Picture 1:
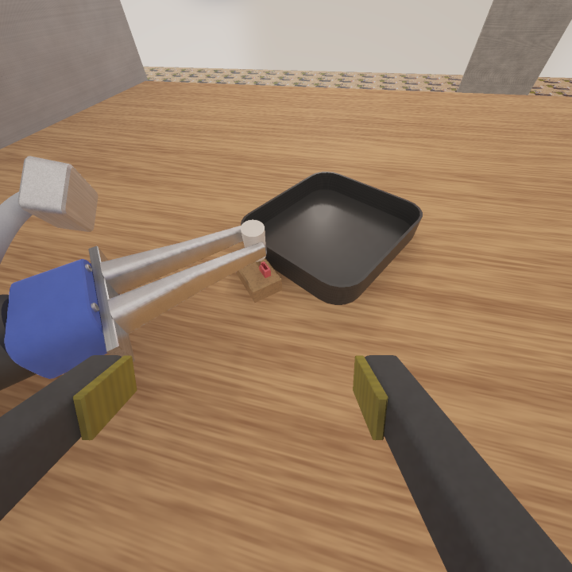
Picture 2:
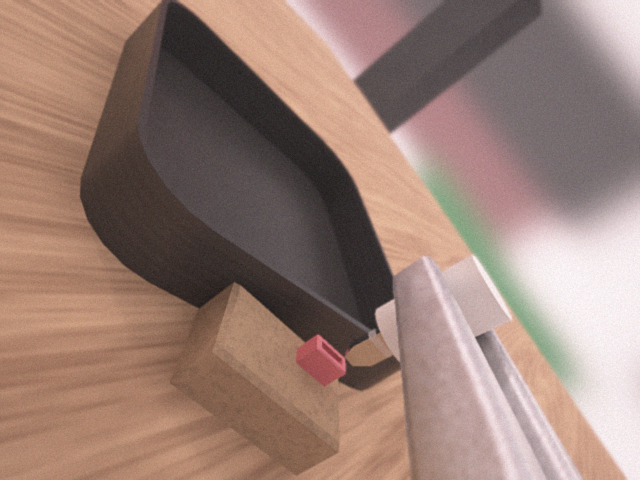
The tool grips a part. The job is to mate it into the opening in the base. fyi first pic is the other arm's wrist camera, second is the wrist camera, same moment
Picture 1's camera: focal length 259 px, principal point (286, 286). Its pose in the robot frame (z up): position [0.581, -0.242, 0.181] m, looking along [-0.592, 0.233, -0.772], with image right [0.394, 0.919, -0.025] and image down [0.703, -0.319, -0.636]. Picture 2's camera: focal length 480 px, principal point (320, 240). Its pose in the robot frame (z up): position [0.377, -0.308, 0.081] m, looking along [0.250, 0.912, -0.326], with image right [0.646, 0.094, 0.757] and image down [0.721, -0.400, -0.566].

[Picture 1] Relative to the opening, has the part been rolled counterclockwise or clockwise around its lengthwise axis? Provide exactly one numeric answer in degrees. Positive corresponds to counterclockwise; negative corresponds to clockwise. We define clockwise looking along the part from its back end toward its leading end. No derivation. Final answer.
1
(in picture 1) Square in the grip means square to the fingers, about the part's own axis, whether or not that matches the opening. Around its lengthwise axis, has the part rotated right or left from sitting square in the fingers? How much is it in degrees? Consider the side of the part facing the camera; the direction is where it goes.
0°
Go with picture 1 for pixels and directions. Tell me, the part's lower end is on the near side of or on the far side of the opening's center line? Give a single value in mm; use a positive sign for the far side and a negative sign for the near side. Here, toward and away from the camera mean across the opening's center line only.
-2
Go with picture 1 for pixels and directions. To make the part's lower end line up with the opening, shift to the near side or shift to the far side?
Far side
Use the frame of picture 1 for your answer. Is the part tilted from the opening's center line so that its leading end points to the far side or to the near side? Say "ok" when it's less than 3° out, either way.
Far side
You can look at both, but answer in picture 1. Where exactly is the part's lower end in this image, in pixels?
(258, 265)
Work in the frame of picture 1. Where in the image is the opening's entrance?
(264, 266)
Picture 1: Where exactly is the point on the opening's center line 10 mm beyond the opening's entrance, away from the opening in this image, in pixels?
(263, 257)
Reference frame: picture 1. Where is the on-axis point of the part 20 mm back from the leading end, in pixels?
(255, 248)
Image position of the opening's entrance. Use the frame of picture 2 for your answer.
(332, 353)
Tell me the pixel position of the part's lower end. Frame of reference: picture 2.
(348, 360)
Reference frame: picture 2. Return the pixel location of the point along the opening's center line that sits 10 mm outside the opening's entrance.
(361, 335)
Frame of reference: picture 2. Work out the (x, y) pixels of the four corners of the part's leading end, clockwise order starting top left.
(344, 354), (352, 363), (353, 366), (344, 357)
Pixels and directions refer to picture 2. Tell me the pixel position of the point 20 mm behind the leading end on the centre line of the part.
(416, 325)
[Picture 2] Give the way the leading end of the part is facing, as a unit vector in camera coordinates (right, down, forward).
[-0.80, 0.50, 0.32]
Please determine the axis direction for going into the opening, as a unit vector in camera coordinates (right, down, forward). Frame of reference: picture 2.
[-0.76, 0.57, 0.33]
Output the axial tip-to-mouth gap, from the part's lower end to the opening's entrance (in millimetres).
5
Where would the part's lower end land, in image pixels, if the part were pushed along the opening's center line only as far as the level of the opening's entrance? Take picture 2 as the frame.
(333, 369)
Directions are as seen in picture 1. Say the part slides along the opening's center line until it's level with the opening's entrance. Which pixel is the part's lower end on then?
(258, 269)
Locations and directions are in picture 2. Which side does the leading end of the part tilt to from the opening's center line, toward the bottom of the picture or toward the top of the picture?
Up
